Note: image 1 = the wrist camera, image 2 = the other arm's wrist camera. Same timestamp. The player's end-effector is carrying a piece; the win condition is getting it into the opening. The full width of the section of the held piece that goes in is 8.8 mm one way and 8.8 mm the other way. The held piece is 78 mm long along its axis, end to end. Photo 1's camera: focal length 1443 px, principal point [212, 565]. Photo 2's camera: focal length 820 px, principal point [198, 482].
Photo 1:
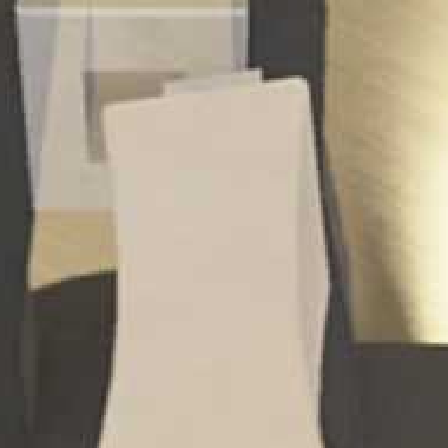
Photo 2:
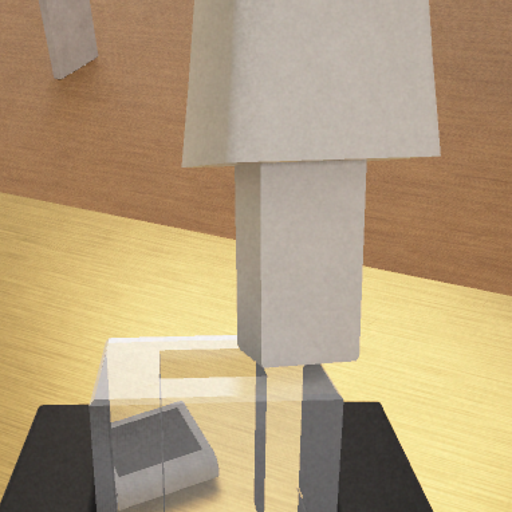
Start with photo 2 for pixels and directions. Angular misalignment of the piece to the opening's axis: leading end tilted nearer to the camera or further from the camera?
Nearer
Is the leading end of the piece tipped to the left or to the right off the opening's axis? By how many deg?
1.2° right
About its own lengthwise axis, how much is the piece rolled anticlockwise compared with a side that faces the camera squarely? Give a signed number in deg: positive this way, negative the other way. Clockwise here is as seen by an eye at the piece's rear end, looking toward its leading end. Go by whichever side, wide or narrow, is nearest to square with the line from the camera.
+17.4
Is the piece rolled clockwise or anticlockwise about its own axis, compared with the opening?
Anticlockwise
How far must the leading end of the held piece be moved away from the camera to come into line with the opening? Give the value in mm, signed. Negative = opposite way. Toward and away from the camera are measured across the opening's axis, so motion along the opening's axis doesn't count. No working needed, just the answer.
-1
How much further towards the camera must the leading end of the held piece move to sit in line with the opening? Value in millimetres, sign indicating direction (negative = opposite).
+1
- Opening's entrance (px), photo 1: [135, 117]
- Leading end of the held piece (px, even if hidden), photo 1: [219, 119]
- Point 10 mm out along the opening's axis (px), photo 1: [132, 174]
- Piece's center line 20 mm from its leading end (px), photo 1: [220, 225]
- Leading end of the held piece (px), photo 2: [295, 355]
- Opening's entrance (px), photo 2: [210, 362]
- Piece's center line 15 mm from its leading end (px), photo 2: [297, 179]
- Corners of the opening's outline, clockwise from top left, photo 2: [159, 350], [256, 347], [267, 376], [159, 378]
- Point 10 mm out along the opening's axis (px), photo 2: [209, 249]
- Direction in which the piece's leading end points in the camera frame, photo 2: [0.03, 0.94, 0.35]
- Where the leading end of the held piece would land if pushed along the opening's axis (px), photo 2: [295, 360]
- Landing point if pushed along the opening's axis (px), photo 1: [219, 117]
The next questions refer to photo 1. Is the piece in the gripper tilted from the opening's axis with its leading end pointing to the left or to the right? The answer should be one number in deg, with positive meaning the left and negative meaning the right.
-0.9
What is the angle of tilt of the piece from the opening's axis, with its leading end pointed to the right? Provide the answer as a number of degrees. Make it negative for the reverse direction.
+0.9
